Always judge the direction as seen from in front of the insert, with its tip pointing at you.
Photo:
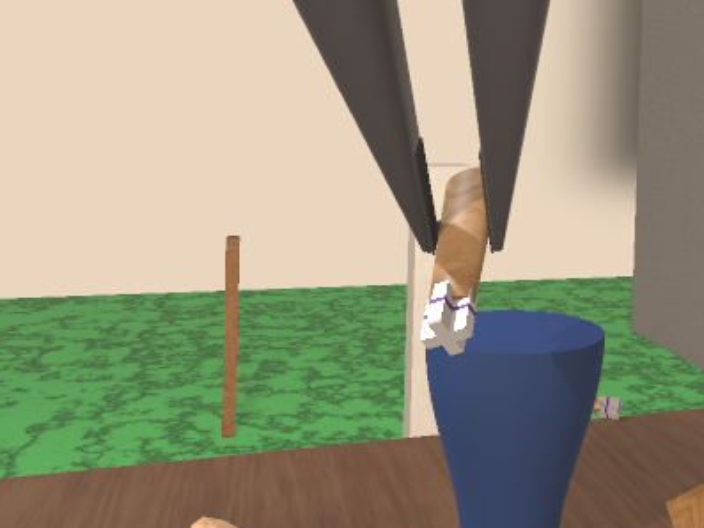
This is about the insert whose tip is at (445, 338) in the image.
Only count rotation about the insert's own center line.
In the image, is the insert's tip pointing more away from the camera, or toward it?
Toward
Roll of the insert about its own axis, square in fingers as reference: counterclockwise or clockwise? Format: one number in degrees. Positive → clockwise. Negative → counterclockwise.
-20
